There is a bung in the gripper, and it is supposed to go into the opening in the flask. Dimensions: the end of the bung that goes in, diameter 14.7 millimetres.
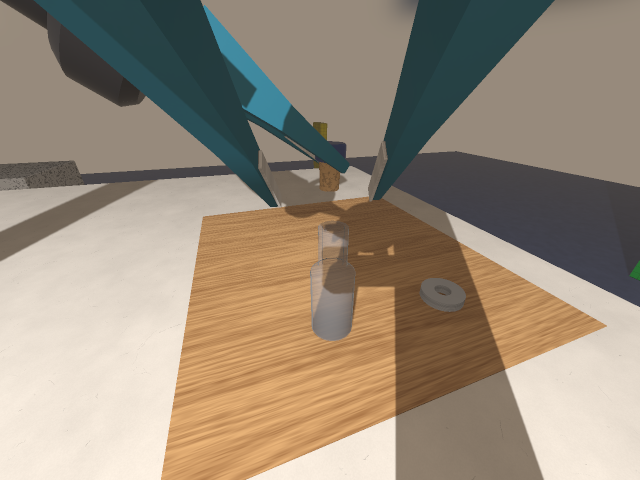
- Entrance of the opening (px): (333, 226)
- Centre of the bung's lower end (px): (329, 189)
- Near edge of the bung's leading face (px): (329, 191)
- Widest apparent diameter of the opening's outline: 22 px
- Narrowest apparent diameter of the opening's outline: 9 px
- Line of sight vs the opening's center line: 65°
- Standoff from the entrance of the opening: 23.2 mm
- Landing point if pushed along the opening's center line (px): (328, 219)
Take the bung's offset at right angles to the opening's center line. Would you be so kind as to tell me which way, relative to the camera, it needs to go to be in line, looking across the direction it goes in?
Toward the camera
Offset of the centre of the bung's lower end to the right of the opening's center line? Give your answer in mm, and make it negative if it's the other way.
-3.5
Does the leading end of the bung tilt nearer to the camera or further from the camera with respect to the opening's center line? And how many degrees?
1° nearer
